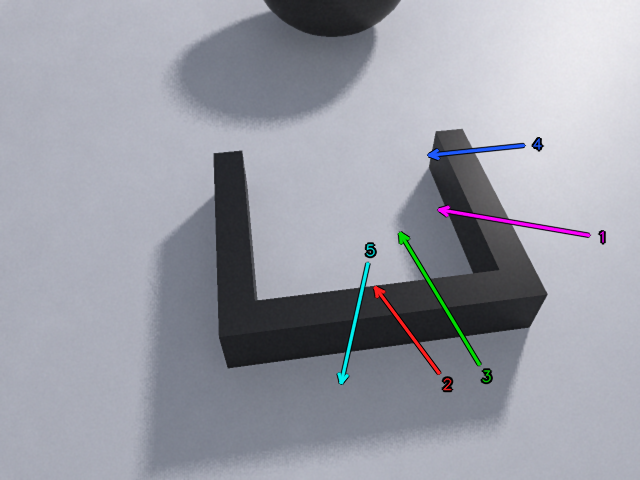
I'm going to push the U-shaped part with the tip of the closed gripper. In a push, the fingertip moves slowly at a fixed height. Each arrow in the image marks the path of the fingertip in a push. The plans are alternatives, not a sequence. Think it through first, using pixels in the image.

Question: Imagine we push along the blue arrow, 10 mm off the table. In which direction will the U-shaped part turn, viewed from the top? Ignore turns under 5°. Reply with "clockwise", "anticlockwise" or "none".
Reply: Center of mass: [365, 258]
Path: [523, 145] to [429, 155]
Looking along the push, its line passes 67 mm right of the center of mass.
Pushing on the right turns it counterclockwise.
Answer: anticlockwise

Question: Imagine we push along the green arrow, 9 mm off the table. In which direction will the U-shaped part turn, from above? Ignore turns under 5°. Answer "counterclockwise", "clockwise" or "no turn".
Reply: Center of mass: [365, 258]
Path: [479, 364] to [400, 233]
Looking along the push, its line passes 22 mm right of the center of mass.
Pushing on the right turns it counterclockwise.
Answer: counterclockwise
